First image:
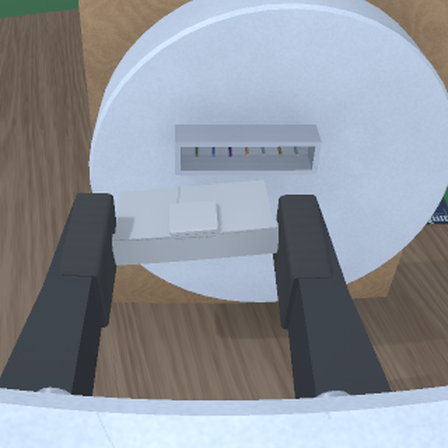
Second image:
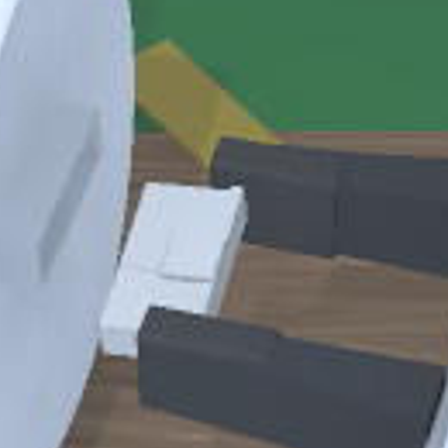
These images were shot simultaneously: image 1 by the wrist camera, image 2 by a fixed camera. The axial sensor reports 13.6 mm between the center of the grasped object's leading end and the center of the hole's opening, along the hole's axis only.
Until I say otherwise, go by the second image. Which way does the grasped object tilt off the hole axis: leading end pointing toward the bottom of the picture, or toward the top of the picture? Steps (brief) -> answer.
Leading end at (124, 266)
10 mm back along its center line: (182, 272)
If it were straight, that would be at (182, 275)
The difference has a component of 3.2 px toward the top of the picture
At about 6.08 px/mm, that's 3.2 / 6.08 = 0.5 mm
Its rear end leans asin(0.5 / 10) = 3° that way, so its leading end points toward the bottom of the picture
Answer: down
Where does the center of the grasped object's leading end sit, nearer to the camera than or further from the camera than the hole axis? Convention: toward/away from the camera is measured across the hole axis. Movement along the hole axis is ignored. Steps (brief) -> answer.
The second image: leading end at (124, 266), hole at (70, 198)
The first image: leading end at (193, 197), hole at (247, 158)
Let g be the gap along the axis, d the offset away from the second image's camera, and s the offset downward in the second image
s ≈ 9.8 mm
In the second image it looks 10.6 mm out along the axis: 0.96 g + 0.27 d = 10.6
In the first image it looks -13.4 mm across the axis (right is positive): 0.59 d - 0.81 s = -13.4
Solving: g = 13.6 mm, d = -9.3 mm
Answer: nearer
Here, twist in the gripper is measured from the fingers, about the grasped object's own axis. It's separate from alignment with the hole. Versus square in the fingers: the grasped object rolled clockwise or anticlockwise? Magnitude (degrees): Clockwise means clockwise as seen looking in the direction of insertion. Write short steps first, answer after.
Across its leading end, its midline runs from (100, 339) to (148, 196)
Square in the fingers, that would run from (99, 333) to (149, 202)
So it's rolled about 5° anticlockwise
Answer: anticlockwise, 5°
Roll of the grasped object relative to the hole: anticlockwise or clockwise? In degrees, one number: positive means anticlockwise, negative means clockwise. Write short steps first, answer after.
Across its leading end, its midline runs from (100, 339) to (148, 196)
Matched to the hole, that would run from (99, 333) to (149, 202)
So it's rolled about 5° anticlockwise
Answer: 5
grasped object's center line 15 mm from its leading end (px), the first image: (195, 241)
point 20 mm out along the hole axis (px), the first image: (255, 213)
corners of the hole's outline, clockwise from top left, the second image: (97, 119), (100, 151), (43, 280), (39, 247)
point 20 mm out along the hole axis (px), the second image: (183, 215)
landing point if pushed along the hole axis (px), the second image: (47, 254)
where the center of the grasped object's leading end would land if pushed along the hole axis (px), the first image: (193, 161)
